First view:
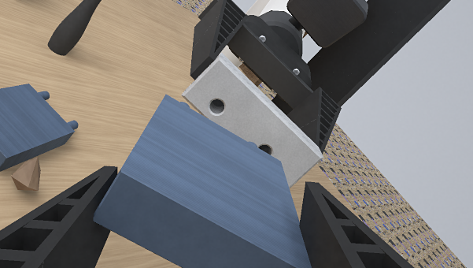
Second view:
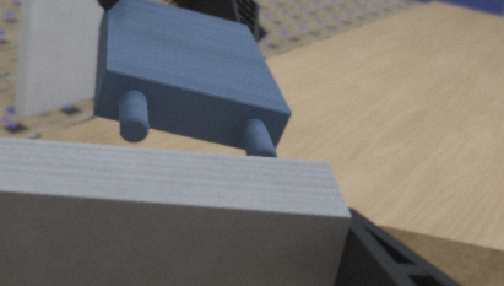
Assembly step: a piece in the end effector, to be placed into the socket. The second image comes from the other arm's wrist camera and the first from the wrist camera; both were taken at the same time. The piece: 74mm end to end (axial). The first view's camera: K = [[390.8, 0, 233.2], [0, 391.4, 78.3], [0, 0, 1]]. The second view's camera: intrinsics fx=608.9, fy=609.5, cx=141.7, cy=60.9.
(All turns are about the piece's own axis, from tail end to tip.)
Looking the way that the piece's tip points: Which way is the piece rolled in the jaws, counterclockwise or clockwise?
clockwise
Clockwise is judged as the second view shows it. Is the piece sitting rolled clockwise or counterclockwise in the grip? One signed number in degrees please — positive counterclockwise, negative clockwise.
+26.7
